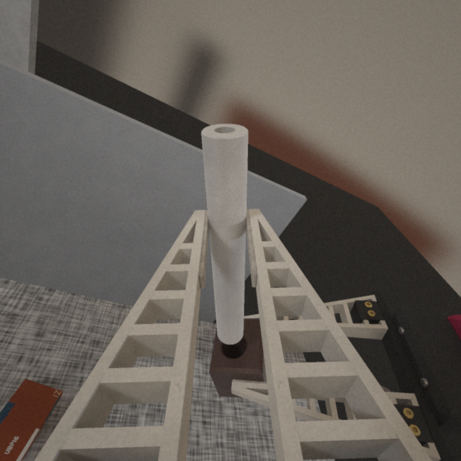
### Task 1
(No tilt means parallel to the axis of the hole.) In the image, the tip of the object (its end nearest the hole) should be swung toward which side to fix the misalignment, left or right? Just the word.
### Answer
right
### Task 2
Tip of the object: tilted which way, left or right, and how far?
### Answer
7° to the left
